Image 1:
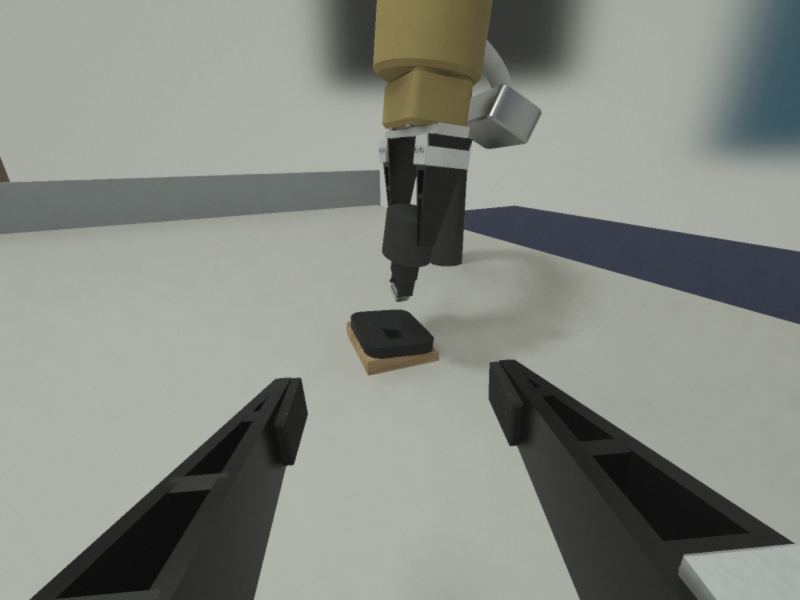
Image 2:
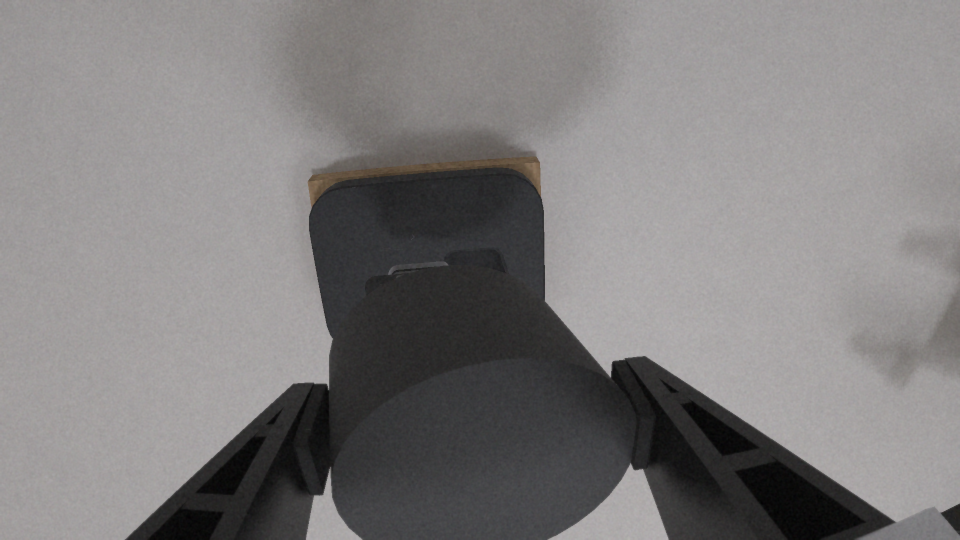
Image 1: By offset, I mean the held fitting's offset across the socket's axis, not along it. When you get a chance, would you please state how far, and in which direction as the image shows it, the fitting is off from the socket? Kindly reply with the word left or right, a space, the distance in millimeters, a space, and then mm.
right 2 mm
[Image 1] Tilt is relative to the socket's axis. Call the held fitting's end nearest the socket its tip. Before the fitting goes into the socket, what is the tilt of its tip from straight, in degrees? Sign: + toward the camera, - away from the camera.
-10°
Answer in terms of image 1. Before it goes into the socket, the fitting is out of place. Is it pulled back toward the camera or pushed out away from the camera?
Pushed out
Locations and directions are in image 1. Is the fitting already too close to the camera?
No
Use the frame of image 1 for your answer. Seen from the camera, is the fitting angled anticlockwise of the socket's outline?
No
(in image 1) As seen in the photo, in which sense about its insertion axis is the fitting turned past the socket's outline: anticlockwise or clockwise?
clockwise
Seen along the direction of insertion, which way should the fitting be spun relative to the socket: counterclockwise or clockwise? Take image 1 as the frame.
It should be spun counterclockwise.
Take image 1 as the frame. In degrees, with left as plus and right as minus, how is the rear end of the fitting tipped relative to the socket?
-4°
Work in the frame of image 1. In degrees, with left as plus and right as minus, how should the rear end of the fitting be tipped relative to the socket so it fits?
+4°
